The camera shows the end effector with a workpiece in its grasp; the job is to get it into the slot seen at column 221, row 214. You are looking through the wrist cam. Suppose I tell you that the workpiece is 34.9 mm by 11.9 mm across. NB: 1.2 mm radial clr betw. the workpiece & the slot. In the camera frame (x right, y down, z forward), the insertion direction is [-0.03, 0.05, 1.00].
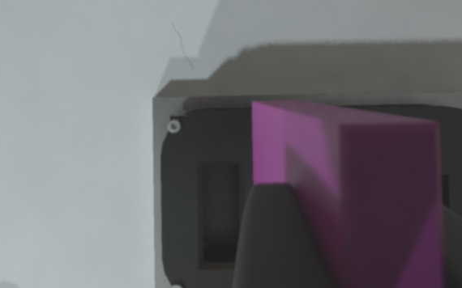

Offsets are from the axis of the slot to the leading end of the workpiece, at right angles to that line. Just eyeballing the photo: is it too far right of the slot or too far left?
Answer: It's too far right.
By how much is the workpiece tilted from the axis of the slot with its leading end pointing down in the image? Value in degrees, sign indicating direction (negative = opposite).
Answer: 0
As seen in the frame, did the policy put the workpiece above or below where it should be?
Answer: Above
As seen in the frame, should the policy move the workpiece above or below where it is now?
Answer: Below
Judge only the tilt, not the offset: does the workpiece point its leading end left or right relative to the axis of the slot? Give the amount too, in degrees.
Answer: left, 2°
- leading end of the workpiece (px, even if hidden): (275, 168)
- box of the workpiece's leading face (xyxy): [254, 103, 297, 234]
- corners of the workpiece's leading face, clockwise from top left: (254, 104), (294, 103), (297, 232), (257, 234)
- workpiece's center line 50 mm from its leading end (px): (324, 212)
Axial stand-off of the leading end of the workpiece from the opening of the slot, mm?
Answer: Hard to tell from nearly end-on: roughly 52 to 75 mm. A side view would help.
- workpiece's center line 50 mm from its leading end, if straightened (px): (313, 212)
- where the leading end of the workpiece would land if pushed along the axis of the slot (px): (251, 140)
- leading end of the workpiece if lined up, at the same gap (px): (230, 279)
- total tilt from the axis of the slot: 2°
